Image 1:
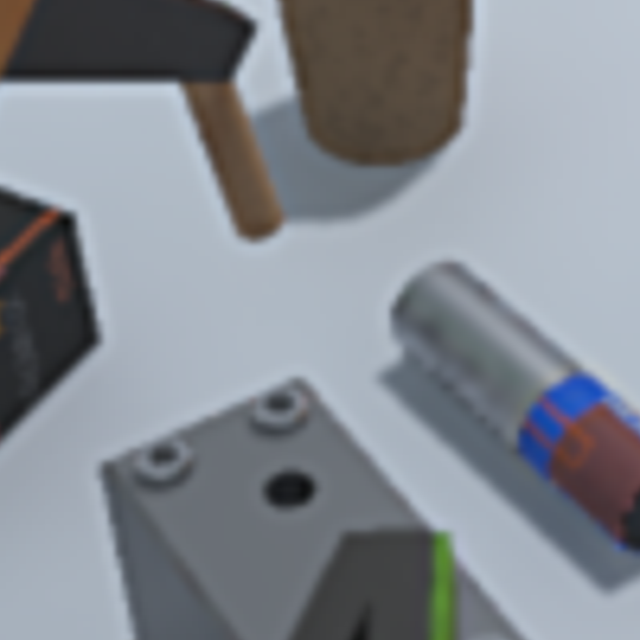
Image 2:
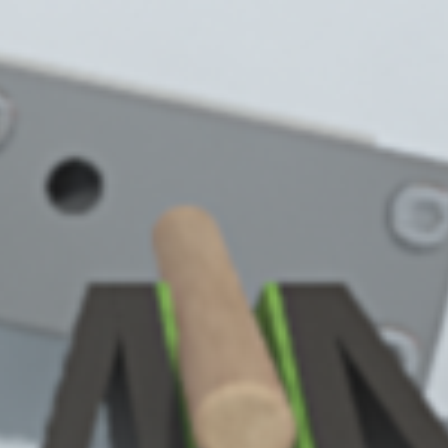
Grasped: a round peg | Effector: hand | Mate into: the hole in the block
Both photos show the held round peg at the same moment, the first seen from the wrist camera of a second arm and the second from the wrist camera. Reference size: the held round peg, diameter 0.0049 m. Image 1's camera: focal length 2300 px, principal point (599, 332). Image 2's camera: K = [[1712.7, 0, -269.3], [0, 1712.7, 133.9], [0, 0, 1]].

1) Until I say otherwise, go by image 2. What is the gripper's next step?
Tilt the round peg's tail end 11 deg to the right and 5 deg toward the top of the picture, pivoting on its tip. Move the round peg 1 mm to the left. Then slide it straight in.
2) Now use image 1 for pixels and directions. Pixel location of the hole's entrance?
(289, 489)
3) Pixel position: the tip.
(261, 229)
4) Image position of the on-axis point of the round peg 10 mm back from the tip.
(230, 144)
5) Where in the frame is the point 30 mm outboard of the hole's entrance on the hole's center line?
(262, 277)
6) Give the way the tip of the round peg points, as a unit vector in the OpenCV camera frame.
[0.20, 0.76, 0.62]
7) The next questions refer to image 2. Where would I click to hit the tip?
(185, 236)
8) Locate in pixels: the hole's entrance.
(74, 186)
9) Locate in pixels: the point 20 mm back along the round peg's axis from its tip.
(207, 307)
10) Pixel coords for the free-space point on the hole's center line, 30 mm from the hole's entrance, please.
(151, 225)
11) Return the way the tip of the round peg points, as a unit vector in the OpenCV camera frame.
[0.19, -0.16, 0.97]
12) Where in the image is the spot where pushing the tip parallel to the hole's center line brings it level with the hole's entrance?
(83, 186)
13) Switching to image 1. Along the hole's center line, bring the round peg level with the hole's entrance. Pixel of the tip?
(295, 493)
